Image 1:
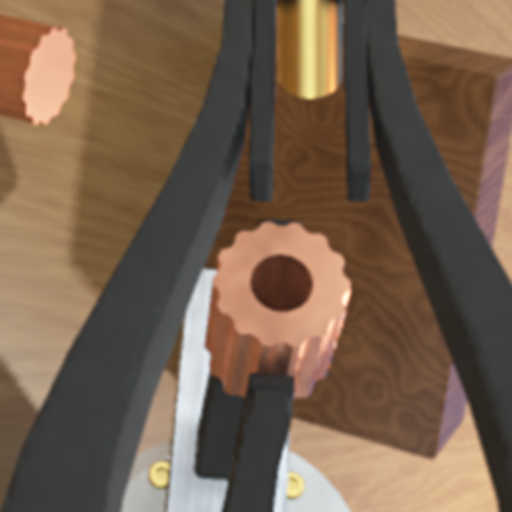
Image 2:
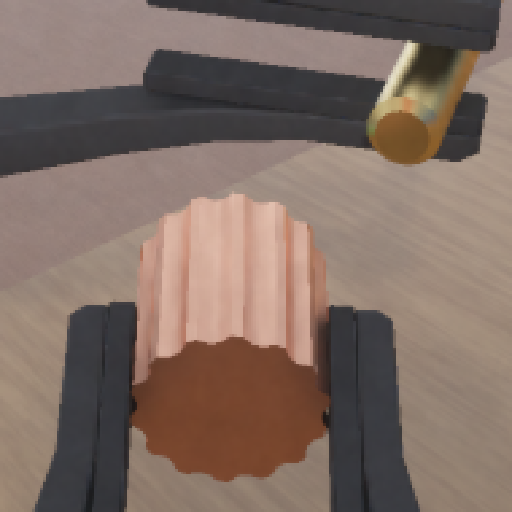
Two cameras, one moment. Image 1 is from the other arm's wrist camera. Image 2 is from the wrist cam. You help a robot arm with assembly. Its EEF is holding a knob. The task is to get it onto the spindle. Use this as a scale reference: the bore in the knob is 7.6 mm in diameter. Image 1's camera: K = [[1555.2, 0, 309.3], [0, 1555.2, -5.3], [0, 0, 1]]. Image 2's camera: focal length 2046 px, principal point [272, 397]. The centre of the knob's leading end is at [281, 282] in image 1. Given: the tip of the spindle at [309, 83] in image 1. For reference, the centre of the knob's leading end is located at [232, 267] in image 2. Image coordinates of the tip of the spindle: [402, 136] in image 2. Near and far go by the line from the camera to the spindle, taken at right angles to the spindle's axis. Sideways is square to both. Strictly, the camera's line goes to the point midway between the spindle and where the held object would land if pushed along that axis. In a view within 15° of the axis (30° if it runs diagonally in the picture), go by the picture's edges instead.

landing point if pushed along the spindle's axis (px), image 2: [298, 146]
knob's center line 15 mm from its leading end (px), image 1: [270, 335]
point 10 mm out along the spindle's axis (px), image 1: [309, 147]
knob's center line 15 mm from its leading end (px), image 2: [230, 383]
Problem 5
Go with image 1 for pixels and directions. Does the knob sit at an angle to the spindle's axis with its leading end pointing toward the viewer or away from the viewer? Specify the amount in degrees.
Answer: toward, 16°
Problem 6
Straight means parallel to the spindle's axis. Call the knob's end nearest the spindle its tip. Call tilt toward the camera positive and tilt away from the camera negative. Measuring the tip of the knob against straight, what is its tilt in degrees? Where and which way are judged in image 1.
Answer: +16°
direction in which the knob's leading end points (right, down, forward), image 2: [0.00, -0.69, 0.73]
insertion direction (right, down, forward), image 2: [0.27, -0.57, 0.78]
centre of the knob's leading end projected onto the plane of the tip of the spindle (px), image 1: [279, 142]
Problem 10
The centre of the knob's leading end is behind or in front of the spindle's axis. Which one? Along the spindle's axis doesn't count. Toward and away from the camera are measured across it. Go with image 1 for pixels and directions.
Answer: in front
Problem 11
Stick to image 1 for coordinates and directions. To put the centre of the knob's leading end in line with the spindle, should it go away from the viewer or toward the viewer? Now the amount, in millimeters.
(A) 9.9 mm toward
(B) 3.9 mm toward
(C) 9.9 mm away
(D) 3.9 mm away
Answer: C
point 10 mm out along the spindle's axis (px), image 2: [378, 187]
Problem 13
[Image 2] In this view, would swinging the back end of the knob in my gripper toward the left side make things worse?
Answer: No
